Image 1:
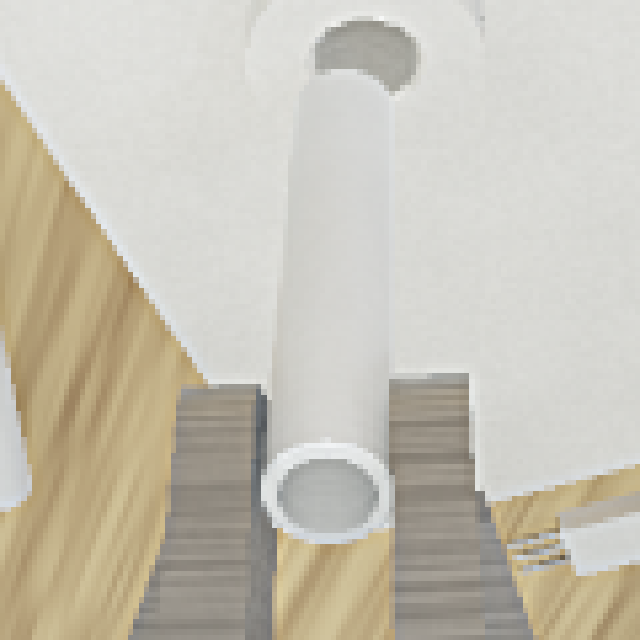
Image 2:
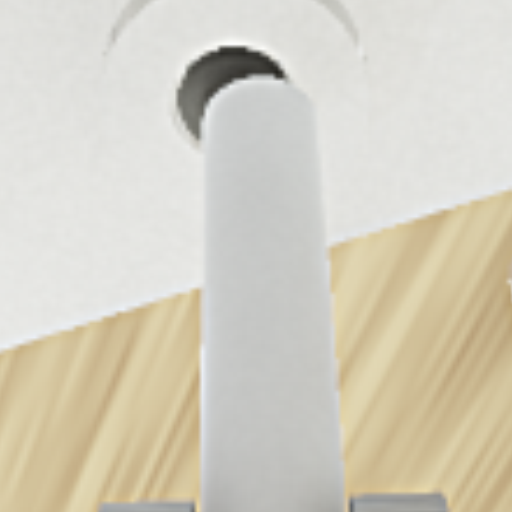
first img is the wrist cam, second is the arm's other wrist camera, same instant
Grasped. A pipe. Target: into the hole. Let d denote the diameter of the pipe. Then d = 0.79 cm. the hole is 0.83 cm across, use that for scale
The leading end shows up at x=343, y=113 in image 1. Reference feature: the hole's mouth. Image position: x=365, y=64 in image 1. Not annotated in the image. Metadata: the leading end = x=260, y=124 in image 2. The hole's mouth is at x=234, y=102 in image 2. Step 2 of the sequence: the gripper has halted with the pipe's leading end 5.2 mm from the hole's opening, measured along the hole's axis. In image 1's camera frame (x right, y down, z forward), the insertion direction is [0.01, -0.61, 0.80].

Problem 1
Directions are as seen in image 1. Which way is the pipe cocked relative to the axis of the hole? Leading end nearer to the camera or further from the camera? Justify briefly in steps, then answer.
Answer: Leading end at x=343, y=113
30 mm back along its center line: x=334, y=335
If it were straight, that would be at x=341, y=405
The difference has a component of 62.5 px nearer to the camera
At about 10.06 px/mm, that's 62.5 / 10.06 = 6.2 mm
Its tail end leans asin(6.2 / 30) = 12° that way, so its leading end points further from the camera
Final answer: further
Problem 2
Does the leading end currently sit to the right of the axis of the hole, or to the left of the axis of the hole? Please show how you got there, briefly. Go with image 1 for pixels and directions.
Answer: Leading end at x=343, y=113, hole at x=365, y=64
Gap along the axis ≈ 5.2 mm
Pushed straight in, it lands at x=344, y=70
Its miss has a component of 21.6 px to the left
Scale that way ≈ 12.52 px/mm
Offset = 21.6 / 12.52 = 1.7 mm
Final answer: left
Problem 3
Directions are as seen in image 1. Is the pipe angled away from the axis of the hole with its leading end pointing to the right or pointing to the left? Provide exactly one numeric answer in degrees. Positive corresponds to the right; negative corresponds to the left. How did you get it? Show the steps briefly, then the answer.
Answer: Leading end at x=343, y=113
30 mm back along its center line: x=334, y=335
If it were straight, that would be at x=341, y=405
The difference has a component of 6.4 px to the left
At about 15.16 px/mm, that's 6.4 / 15.16 = 0.4 mm
Its tail end leans asin(0.4 / 30) = 1° that way, so its leading end points to the right
Final answer: +1
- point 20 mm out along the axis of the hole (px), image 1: x=366, y=239
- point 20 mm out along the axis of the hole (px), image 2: x=236, y=231
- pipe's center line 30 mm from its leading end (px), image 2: x=271, y=441
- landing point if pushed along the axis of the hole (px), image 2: x=259, y=94
